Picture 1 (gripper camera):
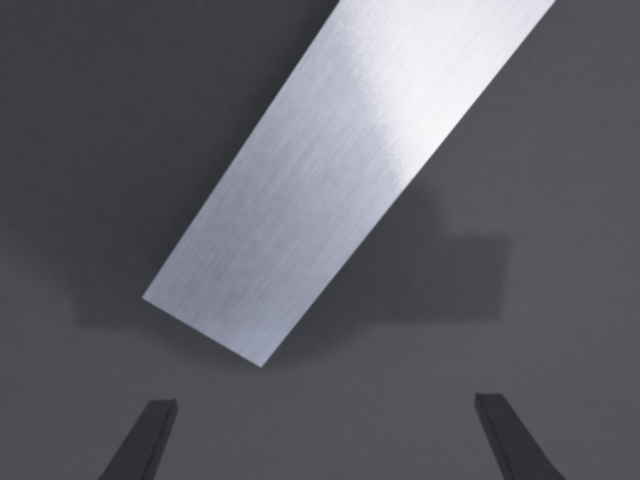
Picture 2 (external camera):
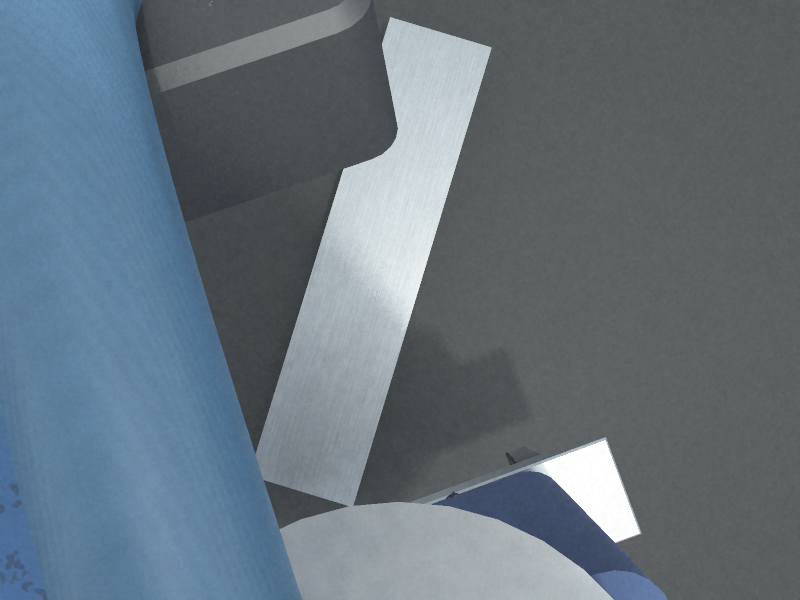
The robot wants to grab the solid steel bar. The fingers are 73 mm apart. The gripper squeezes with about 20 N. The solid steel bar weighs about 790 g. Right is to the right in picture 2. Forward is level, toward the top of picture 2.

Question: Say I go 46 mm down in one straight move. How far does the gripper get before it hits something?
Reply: About 36 mm
